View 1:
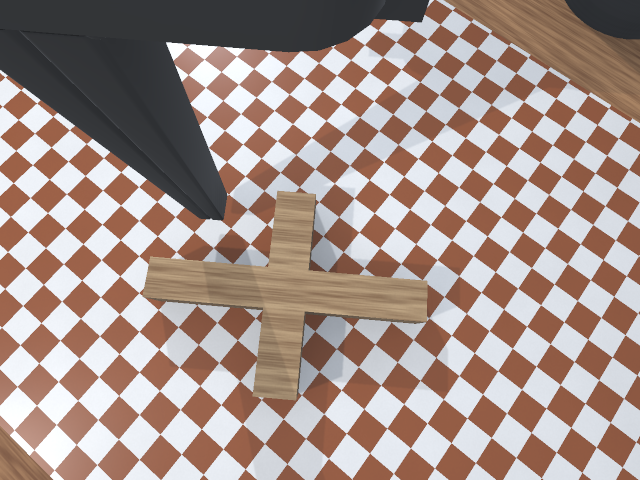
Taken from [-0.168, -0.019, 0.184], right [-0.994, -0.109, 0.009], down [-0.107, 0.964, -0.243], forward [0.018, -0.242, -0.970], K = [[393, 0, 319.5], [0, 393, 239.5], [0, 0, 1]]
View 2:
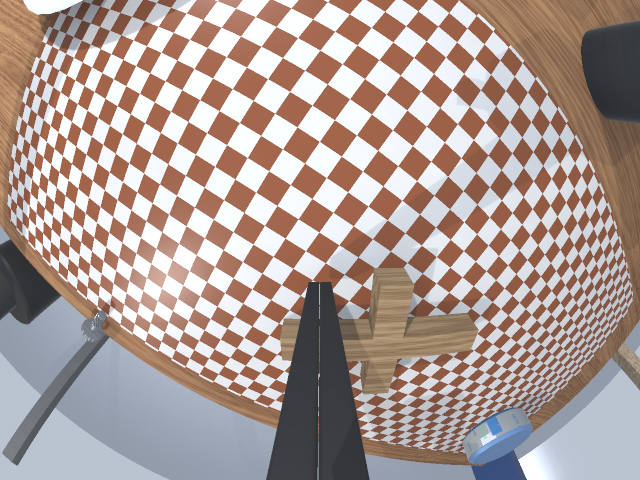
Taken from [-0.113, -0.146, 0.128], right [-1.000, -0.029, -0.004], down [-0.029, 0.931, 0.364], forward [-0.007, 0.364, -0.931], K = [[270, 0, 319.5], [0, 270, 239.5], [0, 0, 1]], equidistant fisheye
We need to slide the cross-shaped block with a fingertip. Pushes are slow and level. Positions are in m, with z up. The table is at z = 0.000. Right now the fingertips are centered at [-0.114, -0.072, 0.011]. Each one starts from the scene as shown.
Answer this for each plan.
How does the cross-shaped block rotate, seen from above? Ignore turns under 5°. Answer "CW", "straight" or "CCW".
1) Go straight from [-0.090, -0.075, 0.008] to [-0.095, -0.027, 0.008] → CCW
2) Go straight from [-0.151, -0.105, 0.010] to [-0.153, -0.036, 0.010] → straight
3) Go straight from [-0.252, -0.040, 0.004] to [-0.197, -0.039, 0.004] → straight
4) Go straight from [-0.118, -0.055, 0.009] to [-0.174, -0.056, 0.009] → CW
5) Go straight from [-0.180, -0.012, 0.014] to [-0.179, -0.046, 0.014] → CCW
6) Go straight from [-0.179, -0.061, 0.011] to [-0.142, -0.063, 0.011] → CCW
